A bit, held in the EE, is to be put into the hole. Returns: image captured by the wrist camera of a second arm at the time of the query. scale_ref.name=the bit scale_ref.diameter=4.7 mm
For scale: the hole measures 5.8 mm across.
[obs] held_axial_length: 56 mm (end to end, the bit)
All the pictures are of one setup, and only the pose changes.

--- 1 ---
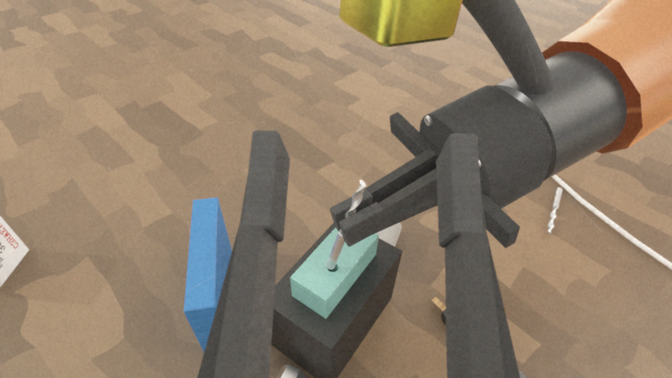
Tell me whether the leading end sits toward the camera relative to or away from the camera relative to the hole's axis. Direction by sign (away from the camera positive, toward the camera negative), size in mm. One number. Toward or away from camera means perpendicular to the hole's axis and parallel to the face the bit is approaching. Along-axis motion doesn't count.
-1
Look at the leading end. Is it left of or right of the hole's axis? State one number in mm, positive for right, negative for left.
-2
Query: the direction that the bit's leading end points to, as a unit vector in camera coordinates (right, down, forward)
[-0.26, 0.75, 0.61]

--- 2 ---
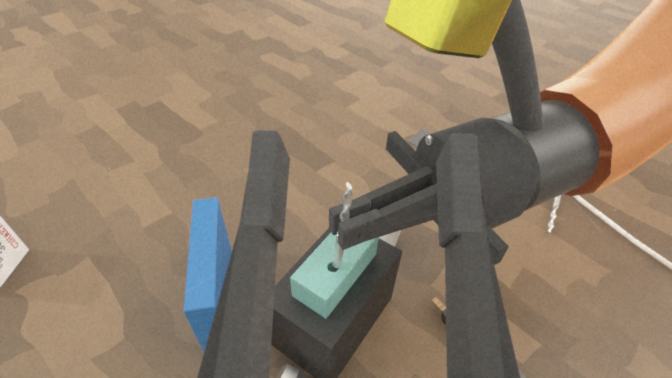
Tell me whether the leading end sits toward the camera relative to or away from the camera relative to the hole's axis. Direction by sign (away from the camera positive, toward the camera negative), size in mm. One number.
1
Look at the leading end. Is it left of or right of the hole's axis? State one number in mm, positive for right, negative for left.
2
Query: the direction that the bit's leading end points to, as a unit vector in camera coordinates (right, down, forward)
[-0.09, 0.73, 0.68]

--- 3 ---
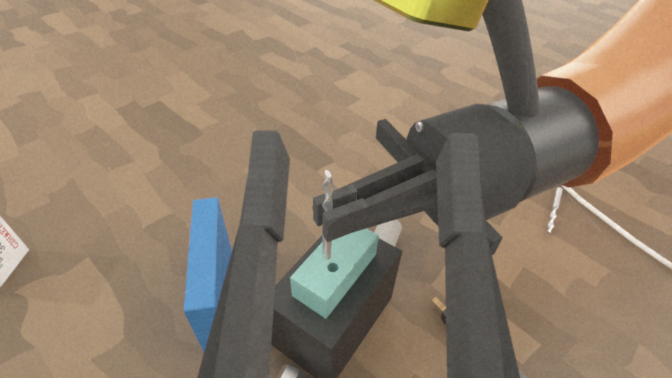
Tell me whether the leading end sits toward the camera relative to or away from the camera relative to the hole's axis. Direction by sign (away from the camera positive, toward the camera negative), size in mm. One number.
-2
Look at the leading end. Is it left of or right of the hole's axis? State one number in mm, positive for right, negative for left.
-3
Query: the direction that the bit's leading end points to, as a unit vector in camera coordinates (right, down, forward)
[-0.02, 0.70, 0.71]

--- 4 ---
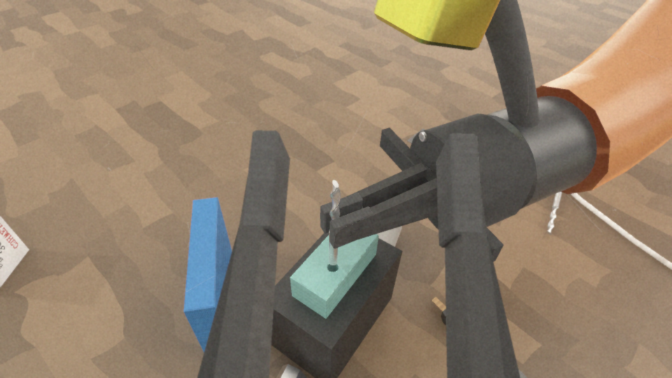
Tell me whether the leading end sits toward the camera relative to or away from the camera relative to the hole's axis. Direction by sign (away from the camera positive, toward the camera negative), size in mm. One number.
0
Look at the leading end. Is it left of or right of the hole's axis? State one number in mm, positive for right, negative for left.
0
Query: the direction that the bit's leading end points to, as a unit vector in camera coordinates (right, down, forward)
[-0.02, 0.70, 0.71]

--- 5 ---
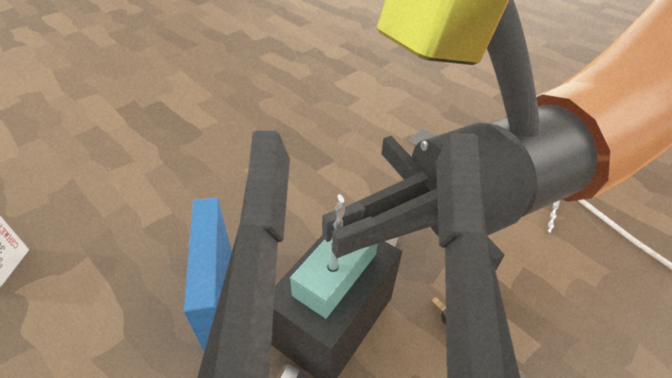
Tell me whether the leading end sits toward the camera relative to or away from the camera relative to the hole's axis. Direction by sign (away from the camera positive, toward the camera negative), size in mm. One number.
0
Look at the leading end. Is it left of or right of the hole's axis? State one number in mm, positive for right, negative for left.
0
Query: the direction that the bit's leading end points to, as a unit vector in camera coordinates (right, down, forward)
[-0.06, 0.64, 0.76]

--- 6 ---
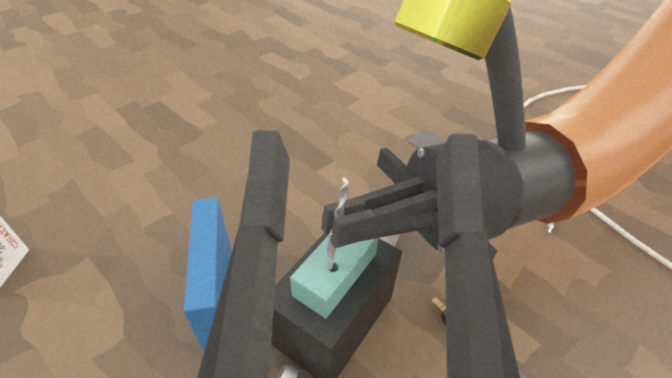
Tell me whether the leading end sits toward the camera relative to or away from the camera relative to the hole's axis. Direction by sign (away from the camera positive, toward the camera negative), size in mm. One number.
0
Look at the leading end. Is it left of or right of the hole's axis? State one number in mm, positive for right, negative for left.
-3
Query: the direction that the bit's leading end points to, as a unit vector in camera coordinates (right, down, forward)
[-0.15, 0.78, 0.61]

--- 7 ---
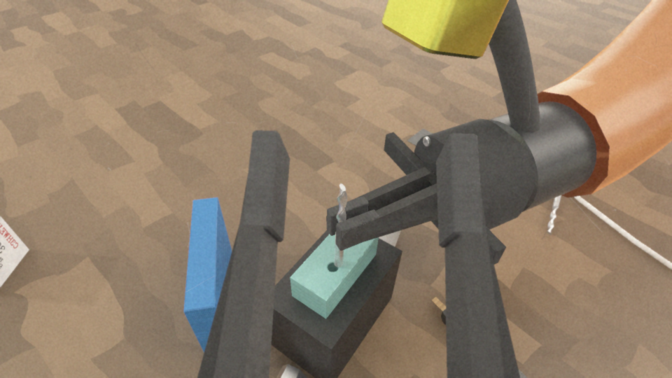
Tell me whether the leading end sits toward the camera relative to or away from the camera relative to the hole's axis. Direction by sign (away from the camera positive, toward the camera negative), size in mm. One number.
2
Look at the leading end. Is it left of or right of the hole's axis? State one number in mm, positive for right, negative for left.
3
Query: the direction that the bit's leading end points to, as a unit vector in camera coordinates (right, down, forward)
[-0.03, 0.71, 0.71]
